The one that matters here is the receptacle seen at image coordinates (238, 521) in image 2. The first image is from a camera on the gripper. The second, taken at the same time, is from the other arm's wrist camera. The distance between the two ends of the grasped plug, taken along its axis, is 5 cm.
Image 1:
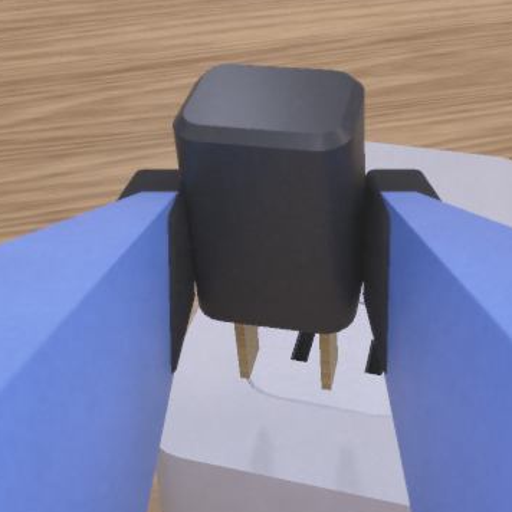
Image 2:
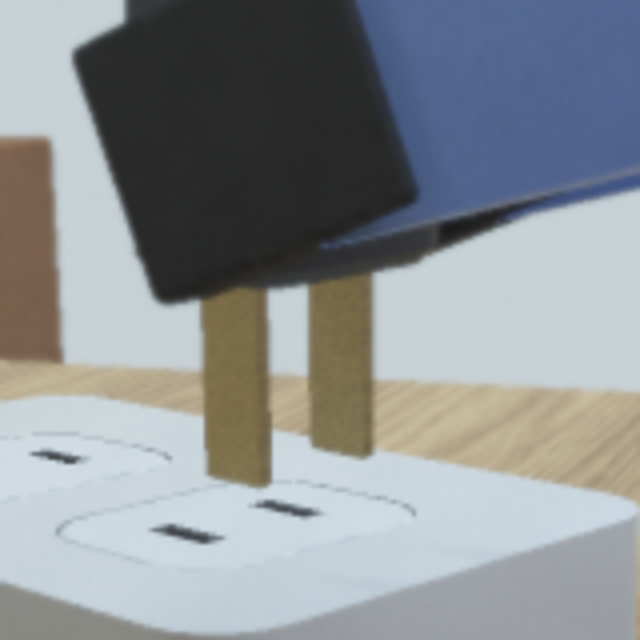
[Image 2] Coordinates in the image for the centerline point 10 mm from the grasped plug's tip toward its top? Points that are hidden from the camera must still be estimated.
(289, 351)
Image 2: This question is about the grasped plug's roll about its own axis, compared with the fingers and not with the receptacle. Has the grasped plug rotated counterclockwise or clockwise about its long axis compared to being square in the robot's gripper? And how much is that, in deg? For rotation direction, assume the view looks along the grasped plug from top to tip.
12.6° clockwise
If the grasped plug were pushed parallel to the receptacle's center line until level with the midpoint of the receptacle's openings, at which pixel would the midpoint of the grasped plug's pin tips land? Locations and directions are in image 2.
(293, 557)
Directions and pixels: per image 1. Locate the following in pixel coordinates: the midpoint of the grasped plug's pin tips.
(289, 369)
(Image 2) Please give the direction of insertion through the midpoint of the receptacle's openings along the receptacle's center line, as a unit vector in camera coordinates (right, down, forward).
[0.01, 0.96, 0.28]
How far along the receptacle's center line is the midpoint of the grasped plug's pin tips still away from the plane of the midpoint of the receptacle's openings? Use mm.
7.8 mm
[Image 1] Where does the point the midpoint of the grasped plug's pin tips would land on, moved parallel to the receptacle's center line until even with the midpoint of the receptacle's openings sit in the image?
(290, 403)
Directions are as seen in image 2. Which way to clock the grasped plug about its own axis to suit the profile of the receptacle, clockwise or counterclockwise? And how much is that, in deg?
1.7° clockwise
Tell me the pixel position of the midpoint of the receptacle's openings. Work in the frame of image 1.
(339, 350)
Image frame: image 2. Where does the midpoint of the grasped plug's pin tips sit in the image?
(291, 468)
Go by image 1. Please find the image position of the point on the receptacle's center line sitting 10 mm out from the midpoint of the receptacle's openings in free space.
(340, 307)
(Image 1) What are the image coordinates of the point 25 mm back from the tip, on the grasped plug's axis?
(280, 247)
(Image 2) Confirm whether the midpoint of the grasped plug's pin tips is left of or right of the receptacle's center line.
Right
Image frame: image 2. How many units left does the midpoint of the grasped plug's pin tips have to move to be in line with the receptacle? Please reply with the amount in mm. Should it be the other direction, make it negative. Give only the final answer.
4.8
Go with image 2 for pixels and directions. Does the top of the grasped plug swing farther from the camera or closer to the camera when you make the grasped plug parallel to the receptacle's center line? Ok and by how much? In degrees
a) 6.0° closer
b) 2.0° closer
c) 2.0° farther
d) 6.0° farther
c
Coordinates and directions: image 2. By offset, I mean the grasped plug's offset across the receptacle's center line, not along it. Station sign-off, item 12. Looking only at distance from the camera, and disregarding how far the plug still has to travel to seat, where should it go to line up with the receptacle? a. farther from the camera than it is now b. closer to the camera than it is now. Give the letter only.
a
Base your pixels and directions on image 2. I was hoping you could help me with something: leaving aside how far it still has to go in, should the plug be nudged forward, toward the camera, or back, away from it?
back
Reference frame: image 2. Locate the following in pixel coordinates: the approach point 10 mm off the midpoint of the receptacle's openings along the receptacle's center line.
(235, 414)
